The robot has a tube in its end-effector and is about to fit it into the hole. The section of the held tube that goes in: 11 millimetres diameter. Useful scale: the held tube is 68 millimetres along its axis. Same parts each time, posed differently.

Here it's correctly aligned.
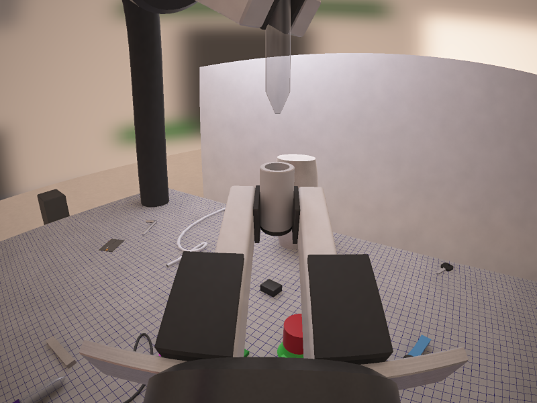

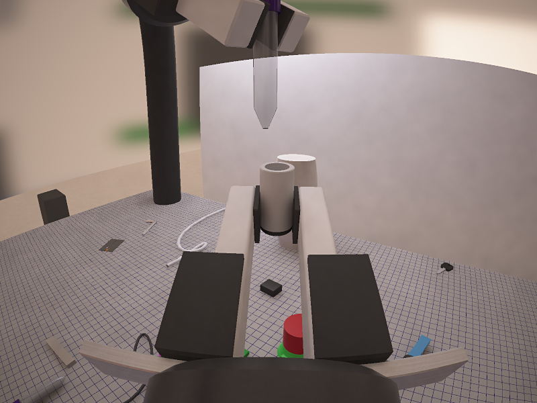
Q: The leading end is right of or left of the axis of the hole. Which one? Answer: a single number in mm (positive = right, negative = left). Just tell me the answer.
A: -5.6
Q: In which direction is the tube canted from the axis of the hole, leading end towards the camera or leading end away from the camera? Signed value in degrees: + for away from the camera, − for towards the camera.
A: 0.0
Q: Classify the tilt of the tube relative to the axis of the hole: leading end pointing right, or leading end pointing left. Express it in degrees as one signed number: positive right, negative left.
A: 0.0
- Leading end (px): (265, 128)
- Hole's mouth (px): (277, 166)

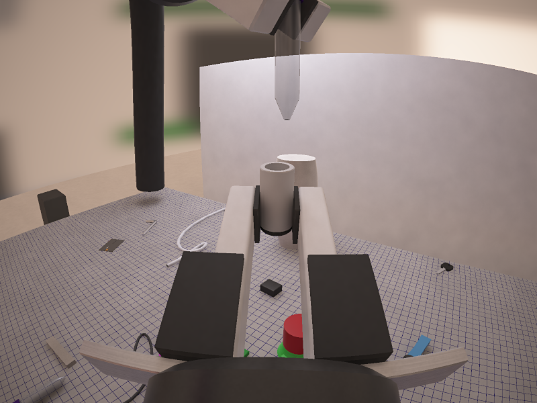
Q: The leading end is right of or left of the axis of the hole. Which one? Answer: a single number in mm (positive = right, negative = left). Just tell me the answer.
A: 4.2
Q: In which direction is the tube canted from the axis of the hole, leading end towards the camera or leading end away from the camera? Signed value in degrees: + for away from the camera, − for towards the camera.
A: 0.0
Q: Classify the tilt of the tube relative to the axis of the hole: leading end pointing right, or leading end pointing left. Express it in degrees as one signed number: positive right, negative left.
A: 0.0
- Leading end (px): (286, 119)
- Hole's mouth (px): (277, 166)

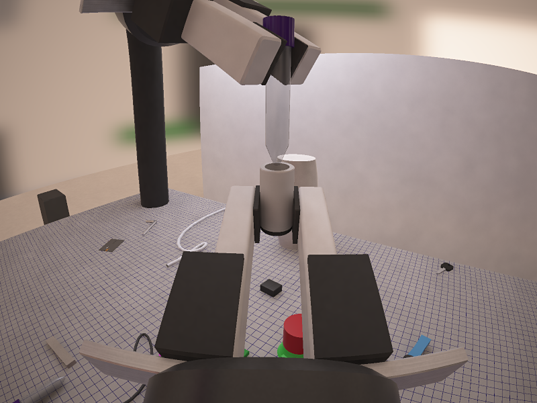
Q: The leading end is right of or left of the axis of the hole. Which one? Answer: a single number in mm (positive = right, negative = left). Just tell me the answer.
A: -0.2
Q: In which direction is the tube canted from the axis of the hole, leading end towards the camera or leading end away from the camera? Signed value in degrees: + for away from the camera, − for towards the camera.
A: -0.3
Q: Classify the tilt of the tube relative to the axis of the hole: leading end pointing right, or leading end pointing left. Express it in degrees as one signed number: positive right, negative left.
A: -0.4
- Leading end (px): (276, 164)
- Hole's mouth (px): (277, 166)

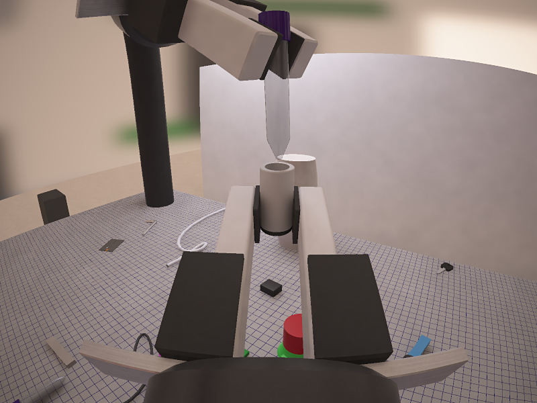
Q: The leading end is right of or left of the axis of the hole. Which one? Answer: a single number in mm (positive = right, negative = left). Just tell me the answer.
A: 0.9
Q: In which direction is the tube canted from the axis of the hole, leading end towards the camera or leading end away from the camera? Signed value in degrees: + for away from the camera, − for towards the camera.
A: 0.4
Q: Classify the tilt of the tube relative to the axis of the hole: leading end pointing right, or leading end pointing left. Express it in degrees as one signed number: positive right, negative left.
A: 2.2
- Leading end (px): (279, 158)
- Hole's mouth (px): (277, 166)

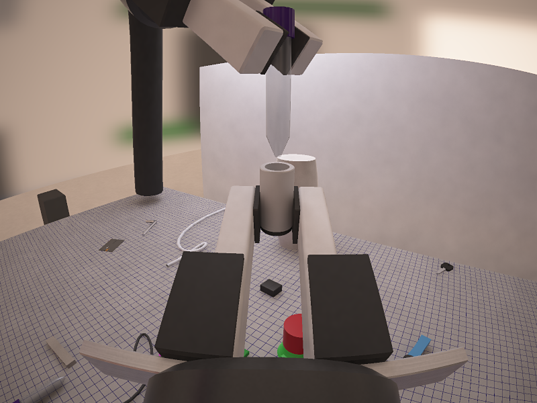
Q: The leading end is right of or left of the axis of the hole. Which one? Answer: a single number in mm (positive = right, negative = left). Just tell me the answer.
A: 0.3
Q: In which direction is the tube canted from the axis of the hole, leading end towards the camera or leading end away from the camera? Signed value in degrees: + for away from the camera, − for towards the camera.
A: 0.0
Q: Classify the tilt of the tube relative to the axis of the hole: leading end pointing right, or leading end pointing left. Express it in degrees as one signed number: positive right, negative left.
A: 0.0
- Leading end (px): (277, 156)
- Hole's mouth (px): (277, 166)

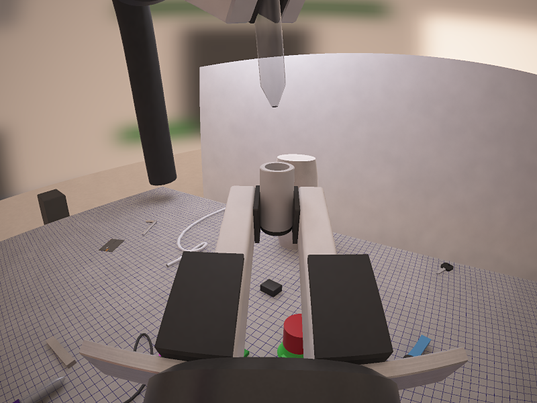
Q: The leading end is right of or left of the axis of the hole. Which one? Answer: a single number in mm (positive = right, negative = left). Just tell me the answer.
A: -1.3
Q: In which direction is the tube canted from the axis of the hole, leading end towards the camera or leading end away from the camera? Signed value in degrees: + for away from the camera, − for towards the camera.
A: 7.9
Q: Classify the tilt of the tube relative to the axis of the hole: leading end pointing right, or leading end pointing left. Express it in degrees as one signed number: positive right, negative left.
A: 4.3
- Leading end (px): (274, 106)
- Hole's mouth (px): (277, 166)

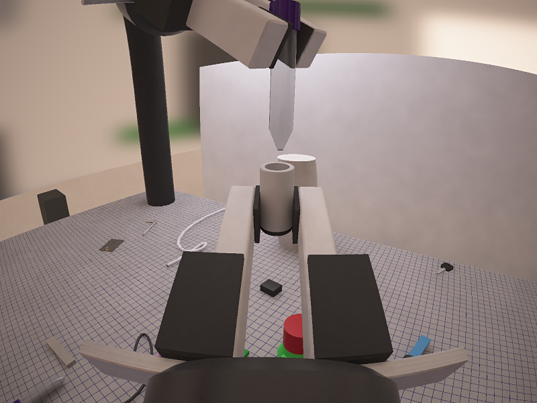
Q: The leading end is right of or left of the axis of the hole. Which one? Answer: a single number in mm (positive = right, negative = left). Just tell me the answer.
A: 1.3
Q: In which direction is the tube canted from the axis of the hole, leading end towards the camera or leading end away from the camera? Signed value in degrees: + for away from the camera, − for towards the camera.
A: -2.1
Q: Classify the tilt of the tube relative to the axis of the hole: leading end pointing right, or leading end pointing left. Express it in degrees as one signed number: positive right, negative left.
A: -1.5
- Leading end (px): (280, 149)
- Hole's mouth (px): (277, 166)
